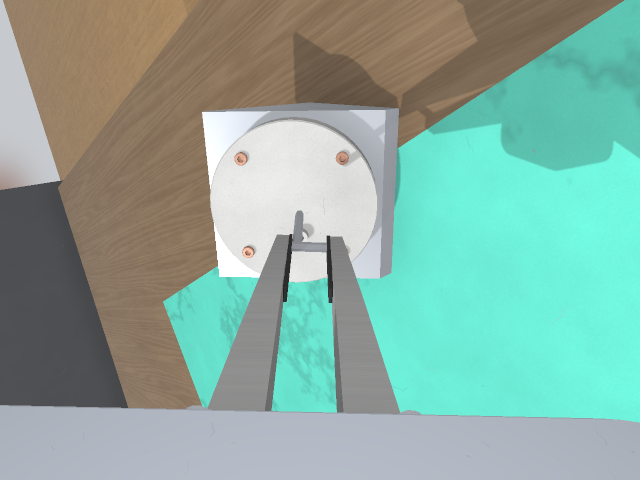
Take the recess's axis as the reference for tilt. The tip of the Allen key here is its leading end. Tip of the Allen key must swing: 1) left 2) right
2
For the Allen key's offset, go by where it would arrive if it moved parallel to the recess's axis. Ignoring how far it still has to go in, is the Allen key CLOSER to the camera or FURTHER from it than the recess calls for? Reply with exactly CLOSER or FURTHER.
CLOSER
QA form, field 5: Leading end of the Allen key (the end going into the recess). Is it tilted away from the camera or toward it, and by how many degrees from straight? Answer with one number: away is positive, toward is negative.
-4°
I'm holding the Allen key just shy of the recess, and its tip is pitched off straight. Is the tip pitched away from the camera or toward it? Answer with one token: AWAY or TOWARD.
TOWARD
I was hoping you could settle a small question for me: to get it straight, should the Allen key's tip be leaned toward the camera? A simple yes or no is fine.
No
